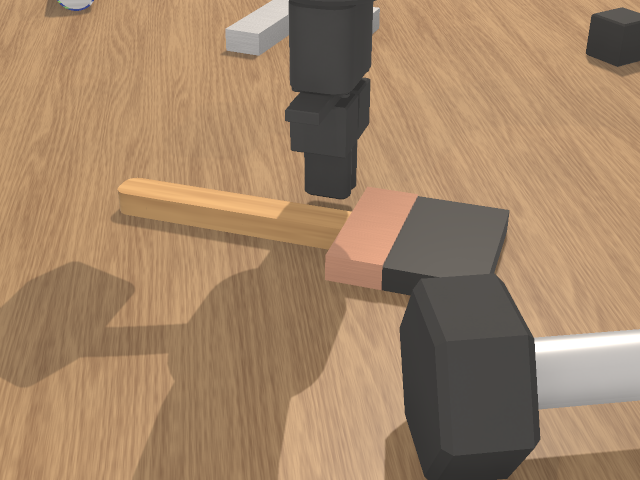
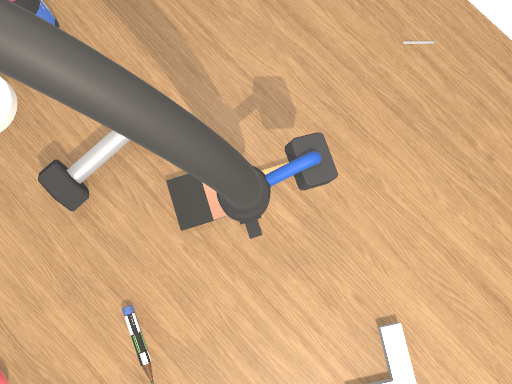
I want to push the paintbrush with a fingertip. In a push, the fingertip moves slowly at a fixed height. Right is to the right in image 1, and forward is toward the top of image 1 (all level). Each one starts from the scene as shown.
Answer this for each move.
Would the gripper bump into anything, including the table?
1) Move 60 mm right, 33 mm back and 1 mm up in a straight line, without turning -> Yes
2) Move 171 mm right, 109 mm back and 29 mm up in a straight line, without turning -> Yes
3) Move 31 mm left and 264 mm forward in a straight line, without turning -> Yes
